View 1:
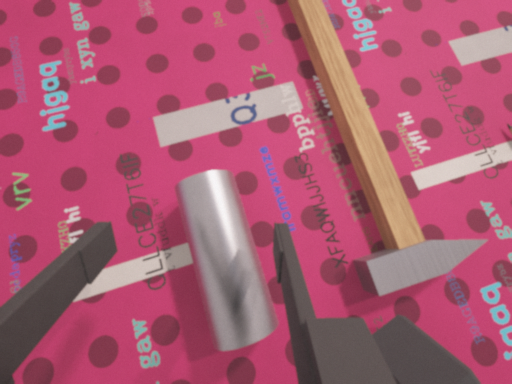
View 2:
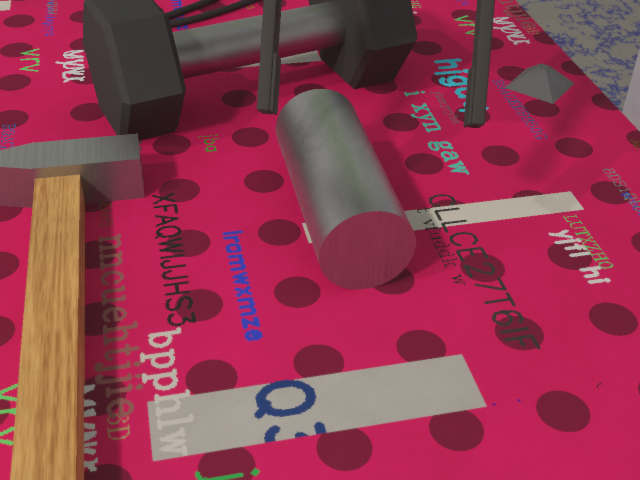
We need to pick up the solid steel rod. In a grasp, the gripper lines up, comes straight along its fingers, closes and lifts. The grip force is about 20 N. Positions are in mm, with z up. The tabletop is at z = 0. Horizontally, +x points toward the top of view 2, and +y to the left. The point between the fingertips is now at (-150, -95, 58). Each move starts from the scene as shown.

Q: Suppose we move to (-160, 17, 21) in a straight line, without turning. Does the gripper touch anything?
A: Yes

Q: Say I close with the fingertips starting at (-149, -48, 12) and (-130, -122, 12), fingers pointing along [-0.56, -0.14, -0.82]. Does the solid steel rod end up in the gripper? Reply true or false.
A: true

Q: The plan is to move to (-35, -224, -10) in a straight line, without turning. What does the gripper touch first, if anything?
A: The solid steel rod
